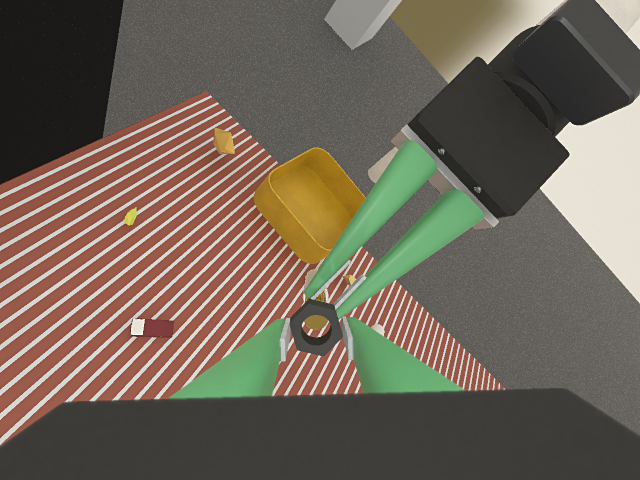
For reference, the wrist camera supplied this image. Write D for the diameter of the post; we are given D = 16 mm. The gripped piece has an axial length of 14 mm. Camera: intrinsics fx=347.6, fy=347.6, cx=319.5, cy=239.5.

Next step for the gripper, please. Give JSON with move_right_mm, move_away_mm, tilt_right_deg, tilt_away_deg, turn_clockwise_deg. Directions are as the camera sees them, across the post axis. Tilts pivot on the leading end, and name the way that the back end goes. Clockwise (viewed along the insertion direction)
{"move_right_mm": 0.0, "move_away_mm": 0.0, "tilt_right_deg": 0, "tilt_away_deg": 0, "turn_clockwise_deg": 0}
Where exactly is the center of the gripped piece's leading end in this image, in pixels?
[316, 323]
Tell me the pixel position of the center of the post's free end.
[316, 317]
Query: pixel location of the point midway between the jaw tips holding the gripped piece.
[316, 326]
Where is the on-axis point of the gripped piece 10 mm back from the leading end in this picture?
[316, 328]
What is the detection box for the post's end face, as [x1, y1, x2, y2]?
[304, 305, 327, 329]
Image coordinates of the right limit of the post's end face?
[328, 317]
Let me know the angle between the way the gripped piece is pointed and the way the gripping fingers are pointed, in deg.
0
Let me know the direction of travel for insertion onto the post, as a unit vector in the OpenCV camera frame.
[-0.02, -0.04, 1.00]
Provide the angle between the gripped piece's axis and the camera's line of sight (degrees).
16
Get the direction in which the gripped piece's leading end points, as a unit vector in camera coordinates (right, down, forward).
[-0.02, -0.04, 1.00]
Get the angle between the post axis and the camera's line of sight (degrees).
15
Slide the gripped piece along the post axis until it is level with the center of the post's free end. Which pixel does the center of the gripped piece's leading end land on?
[316, 317]
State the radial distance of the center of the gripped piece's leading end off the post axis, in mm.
0.0
